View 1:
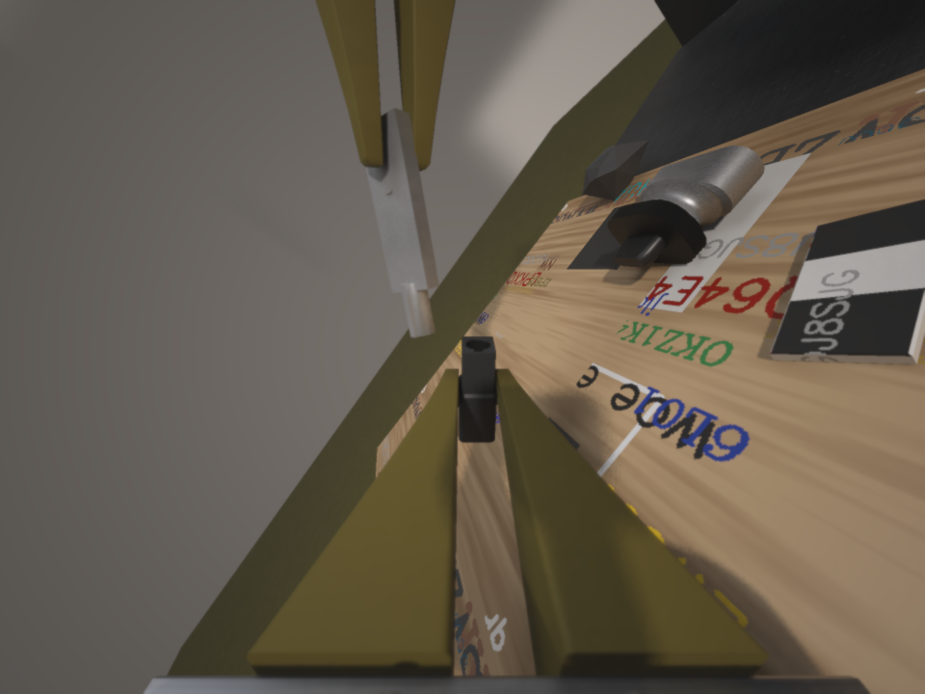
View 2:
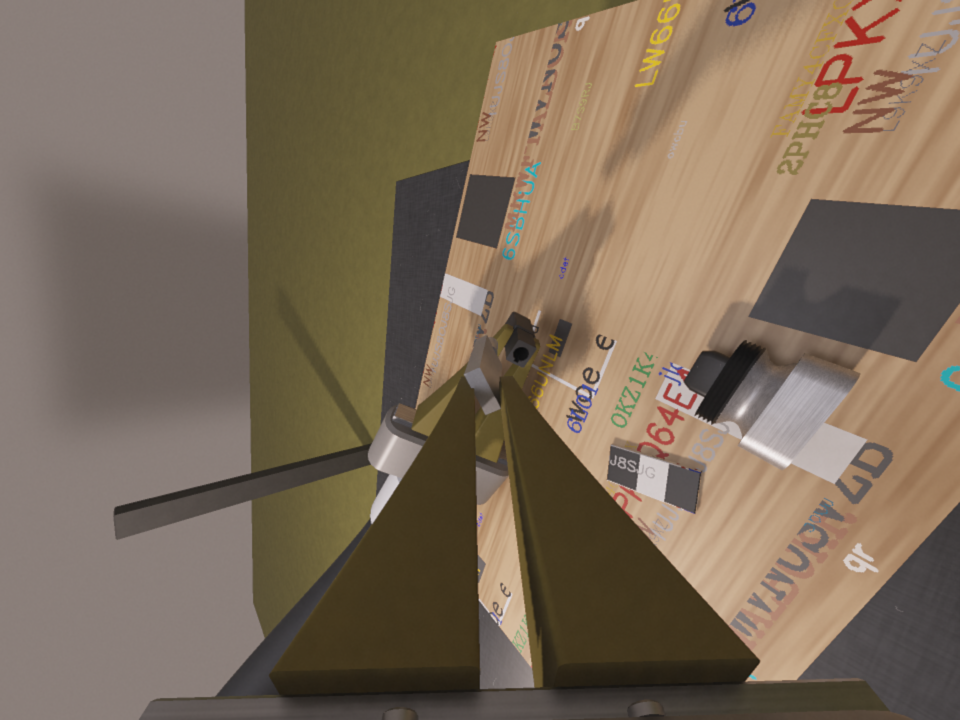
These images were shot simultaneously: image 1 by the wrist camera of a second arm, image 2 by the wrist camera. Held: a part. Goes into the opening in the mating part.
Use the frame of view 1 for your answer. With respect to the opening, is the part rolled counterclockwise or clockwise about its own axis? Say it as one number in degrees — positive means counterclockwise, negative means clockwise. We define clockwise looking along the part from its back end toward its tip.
-35

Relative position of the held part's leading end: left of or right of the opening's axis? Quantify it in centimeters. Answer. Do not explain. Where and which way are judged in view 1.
left, 2.37 cm

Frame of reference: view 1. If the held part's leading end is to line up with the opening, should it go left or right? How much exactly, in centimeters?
right, 2.37 cm

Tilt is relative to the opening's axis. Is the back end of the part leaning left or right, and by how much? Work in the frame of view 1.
Left, 9°

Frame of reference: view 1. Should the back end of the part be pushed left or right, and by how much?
Right, 9°

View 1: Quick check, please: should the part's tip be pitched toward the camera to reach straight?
No
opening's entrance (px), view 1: [478, 344]
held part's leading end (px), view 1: [423, 333]
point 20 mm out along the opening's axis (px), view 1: [479, 300]
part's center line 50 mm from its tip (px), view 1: [400, 211]
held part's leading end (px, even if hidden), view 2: [490, 344]
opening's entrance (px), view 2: [521, 354]
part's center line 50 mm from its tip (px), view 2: [486, 368]
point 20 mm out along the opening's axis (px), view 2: [524, 369]
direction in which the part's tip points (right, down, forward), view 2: [0.07, -0.29, 0.95]
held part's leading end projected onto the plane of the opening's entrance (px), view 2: [490, 340]
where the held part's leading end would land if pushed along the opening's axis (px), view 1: [424, 345]

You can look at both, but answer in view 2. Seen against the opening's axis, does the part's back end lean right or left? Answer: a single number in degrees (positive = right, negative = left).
-1
